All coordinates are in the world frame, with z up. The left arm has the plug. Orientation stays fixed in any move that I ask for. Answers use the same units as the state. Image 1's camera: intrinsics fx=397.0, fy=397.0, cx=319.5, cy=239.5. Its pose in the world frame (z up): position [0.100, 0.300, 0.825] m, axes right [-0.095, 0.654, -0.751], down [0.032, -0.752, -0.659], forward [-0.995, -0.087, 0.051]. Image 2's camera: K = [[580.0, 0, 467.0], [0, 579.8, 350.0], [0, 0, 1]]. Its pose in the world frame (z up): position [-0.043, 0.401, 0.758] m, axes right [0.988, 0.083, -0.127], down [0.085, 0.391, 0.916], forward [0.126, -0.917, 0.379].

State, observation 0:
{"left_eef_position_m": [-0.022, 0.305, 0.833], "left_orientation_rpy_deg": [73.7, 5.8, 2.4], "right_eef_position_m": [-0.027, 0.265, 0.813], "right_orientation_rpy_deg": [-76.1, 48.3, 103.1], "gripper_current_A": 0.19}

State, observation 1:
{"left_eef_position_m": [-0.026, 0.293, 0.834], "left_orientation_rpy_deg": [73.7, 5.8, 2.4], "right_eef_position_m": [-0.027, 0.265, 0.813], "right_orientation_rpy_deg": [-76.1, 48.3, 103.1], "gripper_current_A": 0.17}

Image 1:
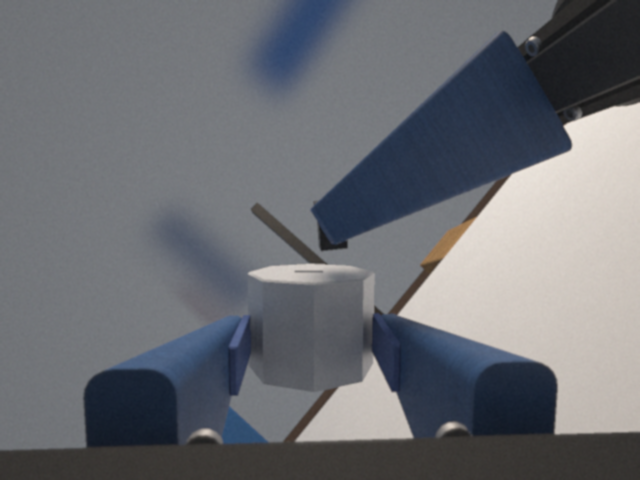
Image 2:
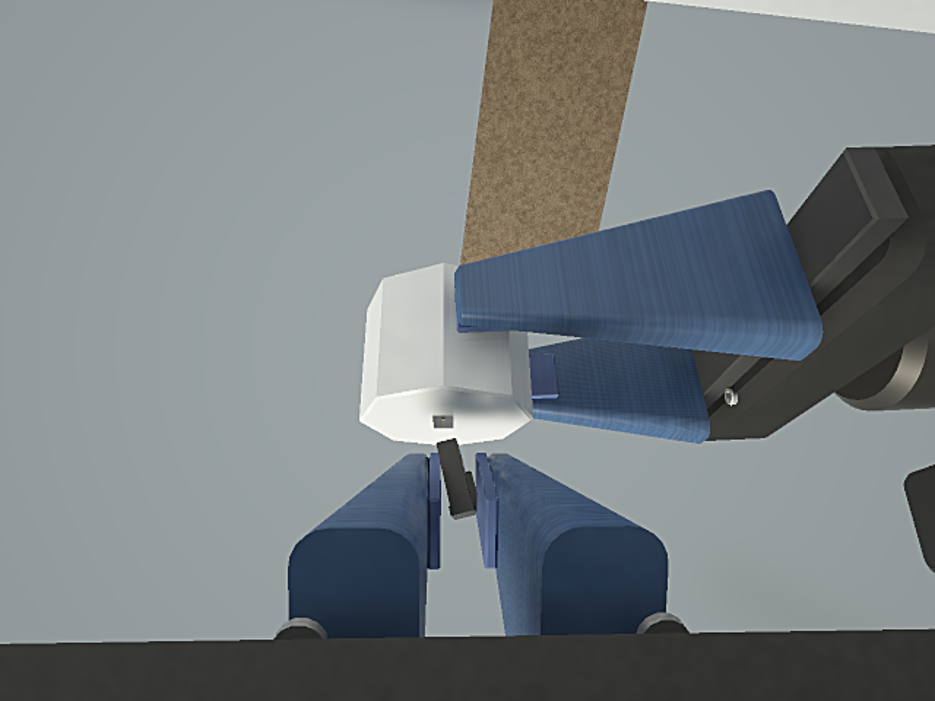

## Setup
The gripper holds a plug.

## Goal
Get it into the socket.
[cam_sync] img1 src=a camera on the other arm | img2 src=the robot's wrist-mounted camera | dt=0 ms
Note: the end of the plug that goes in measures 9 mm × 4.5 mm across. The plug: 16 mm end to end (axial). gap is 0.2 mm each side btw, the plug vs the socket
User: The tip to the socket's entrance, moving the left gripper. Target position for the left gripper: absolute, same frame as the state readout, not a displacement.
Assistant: [-0.026, 0.282, 0.835]
